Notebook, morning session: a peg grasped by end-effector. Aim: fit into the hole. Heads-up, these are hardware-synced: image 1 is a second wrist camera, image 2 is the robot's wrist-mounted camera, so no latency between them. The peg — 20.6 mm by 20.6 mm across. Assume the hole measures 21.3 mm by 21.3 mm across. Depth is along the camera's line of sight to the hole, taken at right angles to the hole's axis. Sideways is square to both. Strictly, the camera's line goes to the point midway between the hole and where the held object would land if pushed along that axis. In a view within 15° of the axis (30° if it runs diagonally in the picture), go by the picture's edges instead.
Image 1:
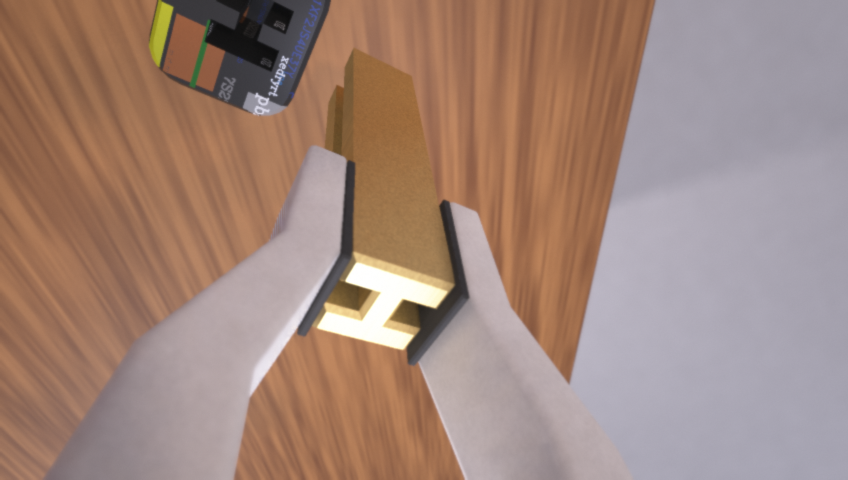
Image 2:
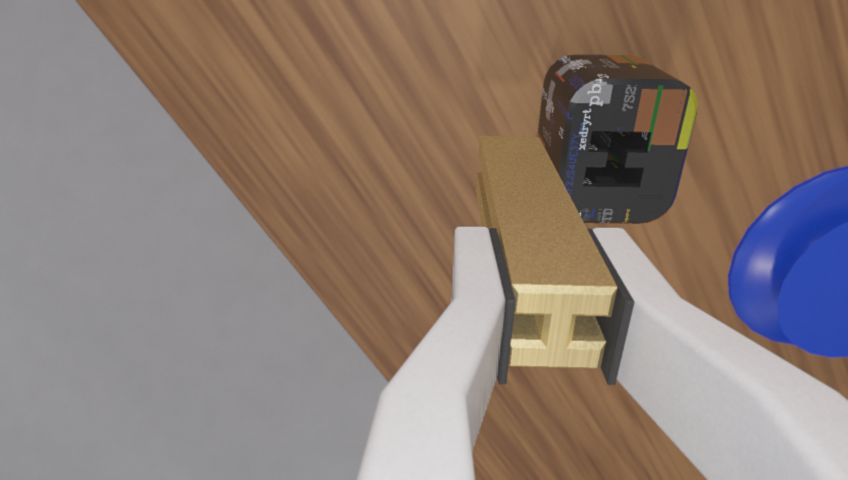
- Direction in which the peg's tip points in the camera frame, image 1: [-0.11, -0.64, 0.76]
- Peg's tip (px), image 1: (369, 87)
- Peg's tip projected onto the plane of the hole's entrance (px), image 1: (369, 82)
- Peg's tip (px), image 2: (506, 163)
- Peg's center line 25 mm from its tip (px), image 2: (514, 190)
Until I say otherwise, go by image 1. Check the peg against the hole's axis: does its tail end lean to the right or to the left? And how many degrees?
1° right
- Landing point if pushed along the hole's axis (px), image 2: (504, 159)
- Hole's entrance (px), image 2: (616, 159)
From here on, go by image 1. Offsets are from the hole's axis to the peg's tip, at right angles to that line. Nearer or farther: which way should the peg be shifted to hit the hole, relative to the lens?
Nearer
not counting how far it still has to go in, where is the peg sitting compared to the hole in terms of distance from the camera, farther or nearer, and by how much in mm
farther, 6.0 mm
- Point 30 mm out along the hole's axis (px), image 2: (645, 193)
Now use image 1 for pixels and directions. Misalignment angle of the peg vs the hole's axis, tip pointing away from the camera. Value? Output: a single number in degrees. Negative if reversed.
-1
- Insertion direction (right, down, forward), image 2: [0.00, -0.48, 0.88]
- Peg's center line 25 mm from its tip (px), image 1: (371, 123)
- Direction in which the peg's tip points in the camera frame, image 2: [0.02, -0.47, 0.88]
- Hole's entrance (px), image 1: (248, 26)
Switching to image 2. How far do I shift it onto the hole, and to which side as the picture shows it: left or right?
33.2 mm to the right
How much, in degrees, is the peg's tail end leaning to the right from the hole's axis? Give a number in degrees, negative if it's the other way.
-1
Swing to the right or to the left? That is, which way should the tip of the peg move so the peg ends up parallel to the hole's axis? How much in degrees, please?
1° left
